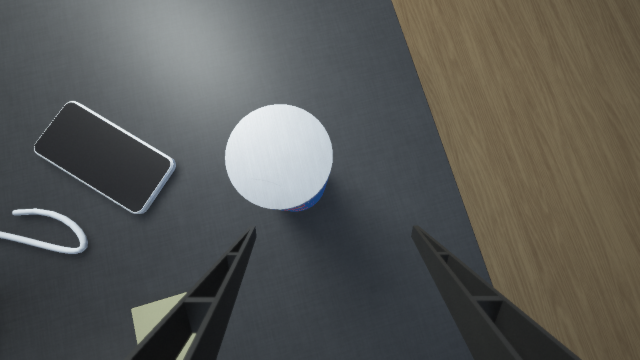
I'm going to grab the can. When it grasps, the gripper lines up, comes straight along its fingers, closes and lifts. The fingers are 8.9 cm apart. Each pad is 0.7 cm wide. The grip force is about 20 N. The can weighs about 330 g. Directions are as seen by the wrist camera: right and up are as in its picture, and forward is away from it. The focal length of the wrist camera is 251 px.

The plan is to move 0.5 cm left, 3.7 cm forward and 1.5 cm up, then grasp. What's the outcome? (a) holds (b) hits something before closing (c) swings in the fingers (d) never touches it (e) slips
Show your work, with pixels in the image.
Open fingertips: (262, 199) and (386, 199)
Their height above the table: 9.3 cm
Way in: a finger hits the can at (258, 203).
Answer: b

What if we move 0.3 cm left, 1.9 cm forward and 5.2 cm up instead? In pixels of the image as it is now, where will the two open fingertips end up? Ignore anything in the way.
(258, 144) and (395, 145)

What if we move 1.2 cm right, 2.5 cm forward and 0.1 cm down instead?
(283, 225) and (415, 225)

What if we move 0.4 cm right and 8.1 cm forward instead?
(283, 212) and (383, 212)

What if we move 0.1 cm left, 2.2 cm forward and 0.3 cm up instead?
(263, 219) and (398, 219)

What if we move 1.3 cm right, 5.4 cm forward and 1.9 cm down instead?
(289, 241) and (402, 241)

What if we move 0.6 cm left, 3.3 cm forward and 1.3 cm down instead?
(259, 239) and (385, 239)

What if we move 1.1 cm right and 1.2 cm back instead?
(272, 236) and (442, 235)

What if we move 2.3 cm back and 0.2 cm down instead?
(243, 245) and (429, 245)
